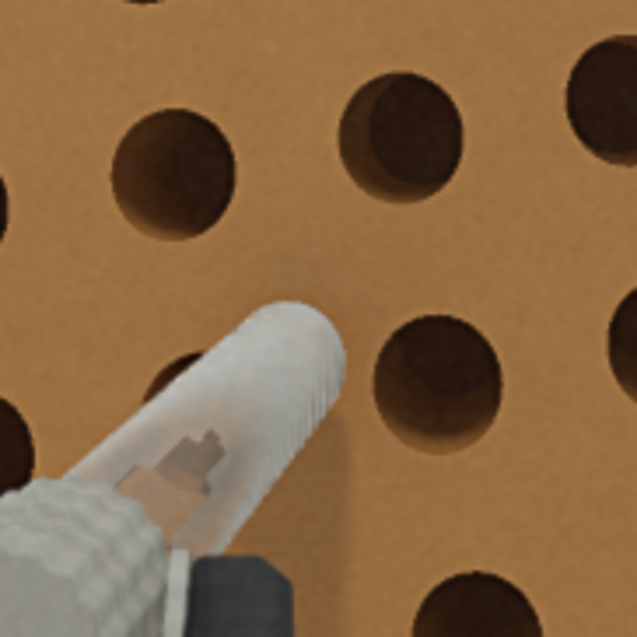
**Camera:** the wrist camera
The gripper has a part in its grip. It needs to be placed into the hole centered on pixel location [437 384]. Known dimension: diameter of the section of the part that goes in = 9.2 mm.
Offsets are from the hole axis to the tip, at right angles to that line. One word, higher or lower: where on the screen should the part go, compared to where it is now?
lower
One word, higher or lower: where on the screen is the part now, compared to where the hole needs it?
higher
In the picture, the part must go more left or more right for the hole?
More right
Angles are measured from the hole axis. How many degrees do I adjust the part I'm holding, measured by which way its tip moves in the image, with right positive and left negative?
-3°
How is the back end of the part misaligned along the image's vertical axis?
Tilted down
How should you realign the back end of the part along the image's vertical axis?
Tilt it up
